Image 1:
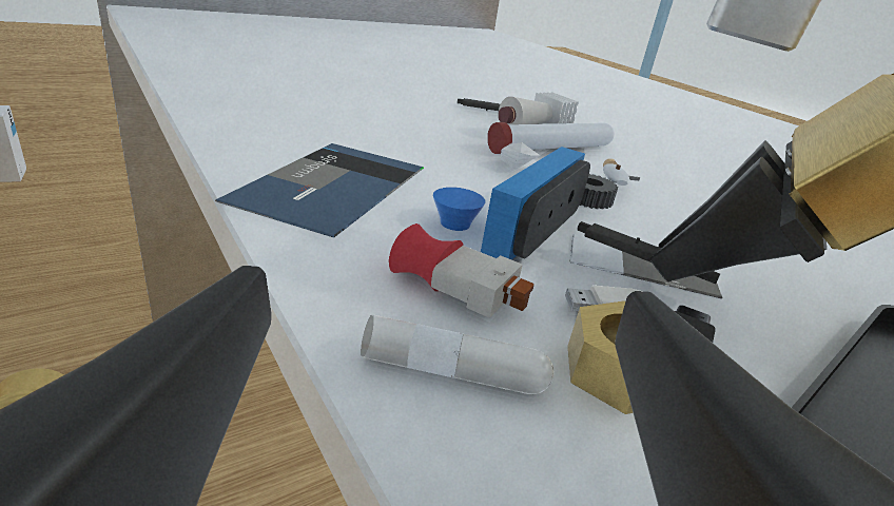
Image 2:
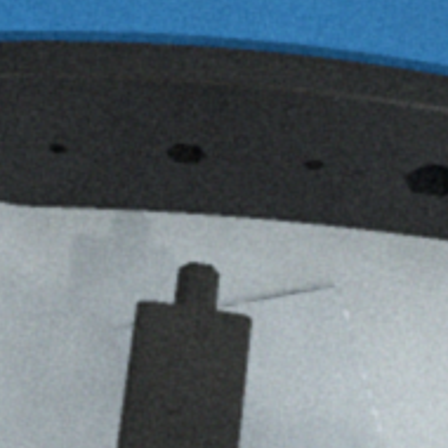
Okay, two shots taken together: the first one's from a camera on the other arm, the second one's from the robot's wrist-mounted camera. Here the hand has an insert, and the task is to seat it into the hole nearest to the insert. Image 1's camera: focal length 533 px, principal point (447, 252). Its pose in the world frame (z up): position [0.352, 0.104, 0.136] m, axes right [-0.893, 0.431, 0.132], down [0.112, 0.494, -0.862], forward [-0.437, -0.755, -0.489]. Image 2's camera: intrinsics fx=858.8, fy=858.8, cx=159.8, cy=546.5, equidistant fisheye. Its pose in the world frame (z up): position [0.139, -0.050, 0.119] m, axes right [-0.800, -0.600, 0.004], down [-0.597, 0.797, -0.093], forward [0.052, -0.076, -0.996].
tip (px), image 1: (579, 225)
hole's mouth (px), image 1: (550, 214)
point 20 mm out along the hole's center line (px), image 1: (585, 226)
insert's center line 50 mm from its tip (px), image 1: (672, 261)
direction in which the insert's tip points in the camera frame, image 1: [-0.82, -0.38, 0.44]
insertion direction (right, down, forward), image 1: [-0.85, -0.35, 0.39]
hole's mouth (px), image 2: (186, 154)
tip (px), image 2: (199, 269)
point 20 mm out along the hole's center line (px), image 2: (177, 290)
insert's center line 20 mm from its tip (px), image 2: (181, 419)
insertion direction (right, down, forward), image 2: [0.06, -0.99, 0.09]
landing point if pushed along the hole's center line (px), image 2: (205, 163)
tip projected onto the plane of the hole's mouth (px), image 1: (551, 216)
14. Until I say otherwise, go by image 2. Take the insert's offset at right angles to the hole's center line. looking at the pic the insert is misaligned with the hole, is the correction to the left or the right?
to the left
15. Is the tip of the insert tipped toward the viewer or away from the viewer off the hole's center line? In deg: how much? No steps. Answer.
0°
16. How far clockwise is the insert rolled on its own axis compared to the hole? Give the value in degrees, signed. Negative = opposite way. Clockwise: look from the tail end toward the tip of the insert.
4
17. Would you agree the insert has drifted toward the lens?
No
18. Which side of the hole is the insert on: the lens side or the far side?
the far side
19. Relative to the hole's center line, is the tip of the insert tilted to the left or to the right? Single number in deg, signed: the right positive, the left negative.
3
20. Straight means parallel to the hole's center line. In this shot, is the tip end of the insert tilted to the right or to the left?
It's tilted to the right.
